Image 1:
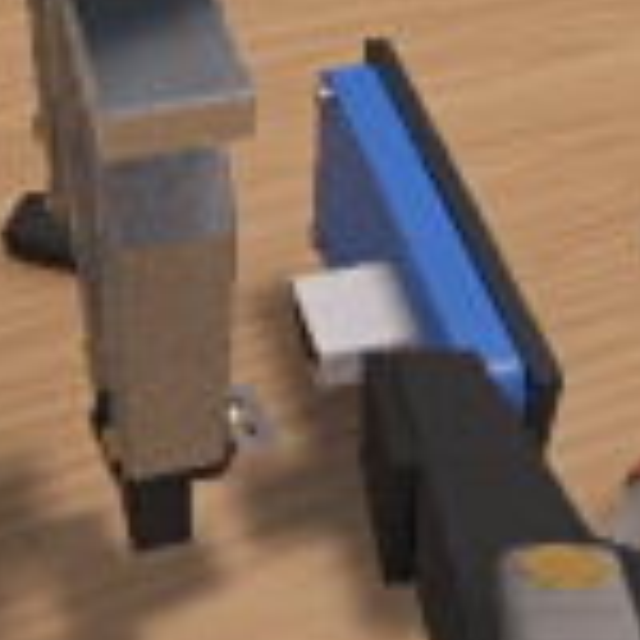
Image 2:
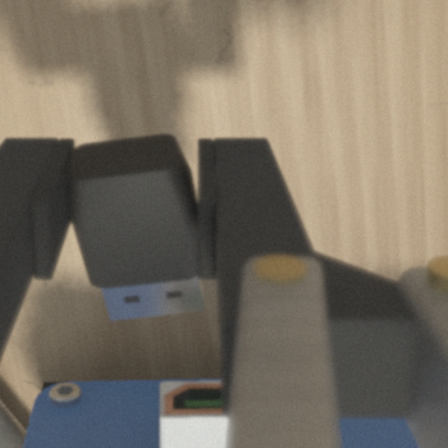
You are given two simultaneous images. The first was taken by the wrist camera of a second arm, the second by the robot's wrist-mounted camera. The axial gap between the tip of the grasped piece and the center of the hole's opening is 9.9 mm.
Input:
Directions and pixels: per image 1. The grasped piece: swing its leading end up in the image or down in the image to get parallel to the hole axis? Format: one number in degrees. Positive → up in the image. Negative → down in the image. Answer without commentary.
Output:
5
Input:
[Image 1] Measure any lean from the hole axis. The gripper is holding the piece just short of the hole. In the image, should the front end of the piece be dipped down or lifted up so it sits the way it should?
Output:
up
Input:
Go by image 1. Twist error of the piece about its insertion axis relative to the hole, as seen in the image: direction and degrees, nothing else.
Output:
clockwise 2°
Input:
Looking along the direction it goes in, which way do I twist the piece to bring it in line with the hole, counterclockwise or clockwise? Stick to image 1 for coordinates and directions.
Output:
Twist it 2° counterclockwise.
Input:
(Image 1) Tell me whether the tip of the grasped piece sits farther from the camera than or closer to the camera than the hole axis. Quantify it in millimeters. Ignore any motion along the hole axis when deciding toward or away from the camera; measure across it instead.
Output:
farther, 1.4 mm
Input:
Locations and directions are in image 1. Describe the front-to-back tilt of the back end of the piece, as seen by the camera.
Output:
Leaning toward the camera
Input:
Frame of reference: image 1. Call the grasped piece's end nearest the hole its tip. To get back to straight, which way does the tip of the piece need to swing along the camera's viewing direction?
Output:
Toward the camera
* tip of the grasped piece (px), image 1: (261, 421)
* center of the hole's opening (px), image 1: (304, 333)
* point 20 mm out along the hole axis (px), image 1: (188, 355)
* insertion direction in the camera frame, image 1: [0.97, -0.19, 0.16]
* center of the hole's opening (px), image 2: (224, 398)
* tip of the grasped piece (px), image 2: (158, 305)
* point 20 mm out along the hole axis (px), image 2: (225, 271)
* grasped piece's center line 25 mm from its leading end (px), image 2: (127, 175)
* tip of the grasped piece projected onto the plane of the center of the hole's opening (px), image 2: (159, 363)
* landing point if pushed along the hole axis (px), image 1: (317, 410)
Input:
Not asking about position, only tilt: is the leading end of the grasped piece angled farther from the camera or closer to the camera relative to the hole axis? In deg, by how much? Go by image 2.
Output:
farther, 19°
